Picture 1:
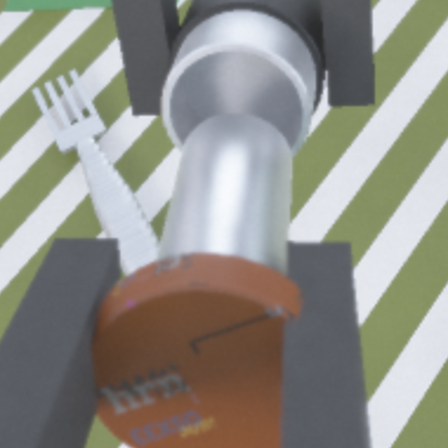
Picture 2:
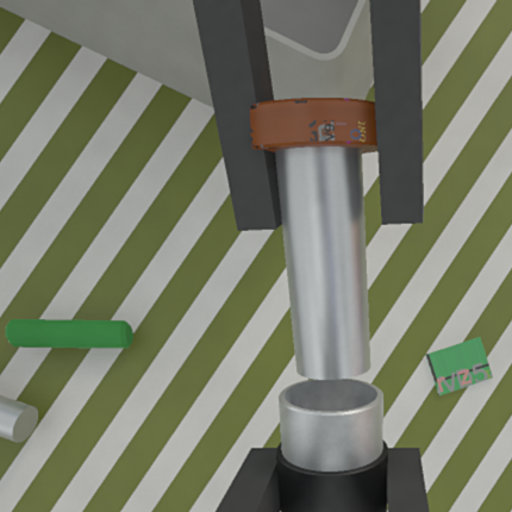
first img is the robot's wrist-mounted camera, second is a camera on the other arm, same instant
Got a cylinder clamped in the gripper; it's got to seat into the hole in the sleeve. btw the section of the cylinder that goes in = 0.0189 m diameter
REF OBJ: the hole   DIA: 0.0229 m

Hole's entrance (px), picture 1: (236, 113)
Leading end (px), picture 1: (237, 162)
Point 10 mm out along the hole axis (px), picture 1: (228, 140)
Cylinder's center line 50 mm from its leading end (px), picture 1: (210, 350)
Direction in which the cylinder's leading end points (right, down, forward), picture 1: [0.01, -0.53, 0.85]
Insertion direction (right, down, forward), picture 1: [0.06, -0.52, 0.85]
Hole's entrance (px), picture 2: (331, 393)
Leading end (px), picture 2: (333, 368)
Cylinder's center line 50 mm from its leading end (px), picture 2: (318, 147)
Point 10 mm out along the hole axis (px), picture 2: (330, 354)
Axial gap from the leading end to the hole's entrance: 4.3 mm
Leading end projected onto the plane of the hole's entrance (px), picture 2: (334, 384)
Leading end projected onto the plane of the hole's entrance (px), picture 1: (239, 150)

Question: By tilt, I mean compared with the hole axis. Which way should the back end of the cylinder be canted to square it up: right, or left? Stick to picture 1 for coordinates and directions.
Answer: It should be canted left.

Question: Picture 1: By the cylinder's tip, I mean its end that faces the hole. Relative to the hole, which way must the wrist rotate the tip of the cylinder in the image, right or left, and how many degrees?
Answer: Right, 3 degrees

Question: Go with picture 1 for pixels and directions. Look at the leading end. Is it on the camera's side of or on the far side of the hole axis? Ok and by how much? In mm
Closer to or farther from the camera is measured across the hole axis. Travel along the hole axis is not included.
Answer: Far side, 6.8 mm

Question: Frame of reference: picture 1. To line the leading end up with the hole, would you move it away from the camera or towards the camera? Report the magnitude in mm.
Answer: Towards, 6.8 mm

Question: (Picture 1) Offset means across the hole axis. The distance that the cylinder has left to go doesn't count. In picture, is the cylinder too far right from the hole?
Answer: Yes
